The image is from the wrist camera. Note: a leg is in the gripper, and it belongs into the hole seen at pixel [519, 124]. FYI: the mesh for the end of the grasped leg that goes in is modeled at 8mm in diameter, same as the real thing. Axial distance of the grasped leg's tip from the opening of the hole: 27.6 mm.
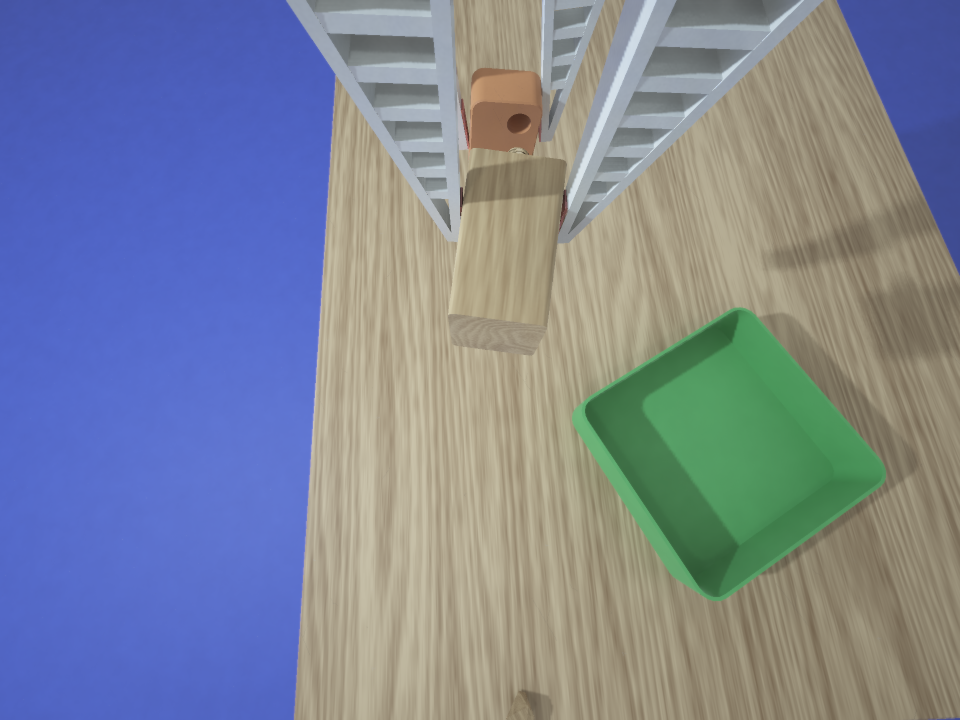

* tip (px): (518, 155)
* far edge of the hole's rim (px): (519, 134)
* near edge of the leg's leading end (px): (517, 146)
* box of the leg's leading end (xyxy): [506, 146, 529, 164]
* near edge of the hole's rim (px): (518, 113)
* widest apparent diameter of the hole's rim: 25 px
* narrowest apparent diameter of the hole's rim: 20 px
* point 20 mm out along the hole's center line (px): (520, 165)
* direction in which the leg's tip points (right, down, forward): [0.12, -0.95, 0.30]
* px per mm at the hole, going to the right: 2.6
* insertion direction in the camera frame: [-0.01, -0.96, 0.29]
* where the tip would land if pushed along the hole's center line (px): (516, 93)

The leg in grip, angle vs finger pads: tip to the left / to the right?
right

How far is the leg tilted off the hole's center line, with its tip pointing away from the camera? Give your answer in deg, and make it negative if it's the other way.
2

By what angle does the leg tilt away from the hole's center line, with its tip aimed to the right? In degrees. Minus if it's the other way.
7

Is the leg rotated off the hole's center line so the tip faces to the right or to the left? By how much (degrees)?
right, 7°

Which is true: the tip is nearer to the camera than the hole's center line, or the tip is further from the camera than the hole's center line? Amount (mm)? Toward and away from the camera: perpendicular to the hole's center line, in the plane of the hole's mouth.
nearer, 13.1 mm

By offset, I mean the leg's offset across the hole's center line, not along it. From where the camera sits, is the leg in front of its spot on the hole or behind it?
in front
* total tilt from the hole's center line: 7°
